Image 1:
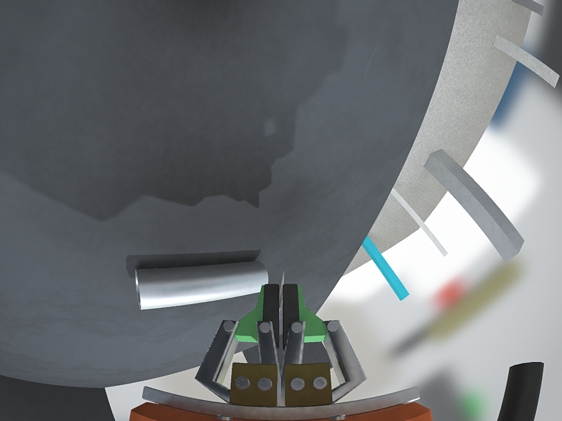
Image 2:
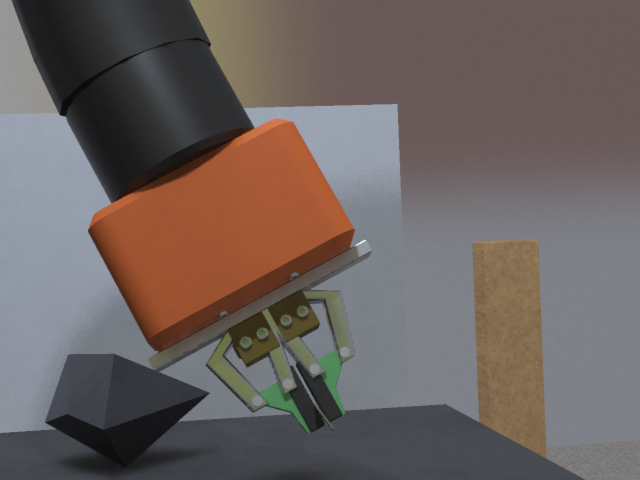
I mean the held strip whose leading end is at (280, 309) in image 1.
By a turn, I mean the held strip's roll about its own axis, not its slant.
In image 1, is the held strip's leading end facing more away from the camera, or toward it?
away
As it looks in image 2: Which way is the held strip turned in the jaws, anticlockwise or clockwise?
anticlockwise
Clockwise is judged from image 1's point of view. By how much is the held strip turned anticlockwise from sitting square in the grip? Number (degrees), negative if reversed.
-8
